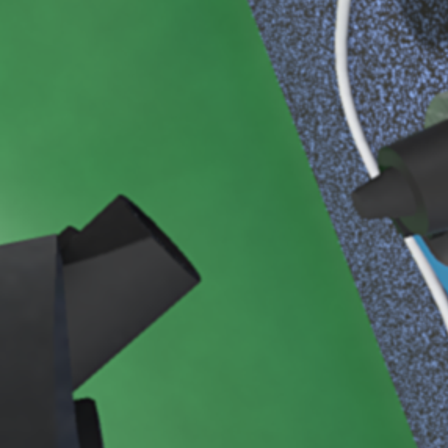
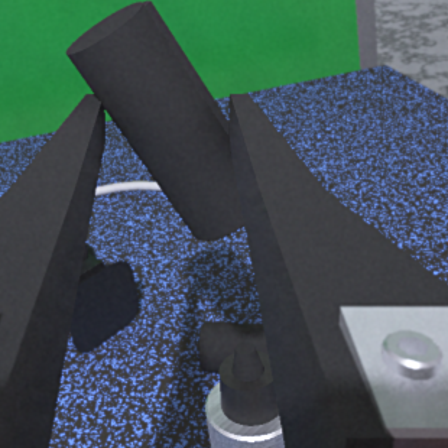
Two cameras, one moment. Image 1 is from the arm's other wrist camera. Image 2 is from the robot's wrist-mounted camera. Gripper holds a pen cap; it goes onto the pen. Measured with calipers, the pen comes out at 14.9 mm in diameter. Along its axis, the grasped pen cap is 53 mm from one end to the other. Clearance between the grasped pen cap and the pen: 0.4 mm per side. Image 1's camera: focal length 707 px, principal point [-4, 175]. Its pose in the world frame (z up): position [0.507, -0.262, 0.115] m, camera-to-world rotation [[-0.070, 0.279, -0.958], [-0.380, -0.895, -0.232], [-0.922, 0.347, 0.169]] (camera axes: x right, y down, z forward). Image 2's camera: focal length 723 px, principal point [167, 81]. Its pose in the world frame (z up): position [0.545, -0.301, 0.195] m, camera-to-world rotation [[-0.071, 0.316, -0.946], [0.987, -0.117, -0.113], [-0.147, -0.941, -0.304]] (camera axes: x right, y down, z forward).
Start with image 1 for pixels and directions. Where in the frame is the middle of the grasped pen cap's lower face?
[161, 235]
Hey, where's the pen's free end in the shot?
[358, 205]
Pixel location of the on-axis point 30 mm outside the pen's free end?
[155, 273]
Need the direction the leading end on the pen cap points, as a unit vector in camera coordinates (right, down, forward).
[0.70, -0.69, -0.20]
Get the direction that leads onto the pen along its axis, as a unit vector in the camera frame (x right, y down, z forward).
[0.92, -0.35, -0.17]
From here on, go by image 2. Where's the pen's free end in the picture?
[245, 348]
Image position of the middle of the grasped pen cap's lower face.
[228, 212]
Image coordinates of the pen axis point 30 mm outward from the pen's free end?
[229, 232]
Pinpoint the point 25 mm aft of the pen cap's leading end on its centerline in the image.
[172, 128]
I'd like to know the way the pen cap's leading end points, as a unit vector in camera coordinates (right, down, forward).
[0.53, 0.80, 0.28]
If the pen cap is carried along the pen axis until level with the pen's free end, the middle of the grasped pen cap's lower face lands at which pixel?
[241, 310]
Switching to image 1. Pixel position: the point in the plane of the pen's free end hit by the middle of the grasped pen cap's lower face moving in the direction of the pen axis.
[322, 179]
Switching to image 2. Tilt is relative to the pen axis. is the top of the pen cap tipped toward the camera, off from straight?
yes
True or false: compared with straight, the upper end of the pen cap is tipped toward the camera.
True
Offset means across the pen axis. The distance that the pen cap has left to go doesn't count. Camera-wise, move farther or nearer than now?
Nearer
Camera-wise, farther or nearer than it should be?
Farther
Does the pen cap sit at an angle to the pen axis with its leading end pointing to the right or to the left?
right
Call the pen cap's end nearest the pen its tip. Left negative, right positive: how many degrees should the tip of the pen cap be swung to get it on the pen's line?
-24°
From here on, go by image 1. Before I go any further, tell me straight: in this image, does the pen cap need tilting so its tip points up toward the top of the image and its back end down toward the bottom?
No
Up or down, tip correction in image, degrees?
Down 22°
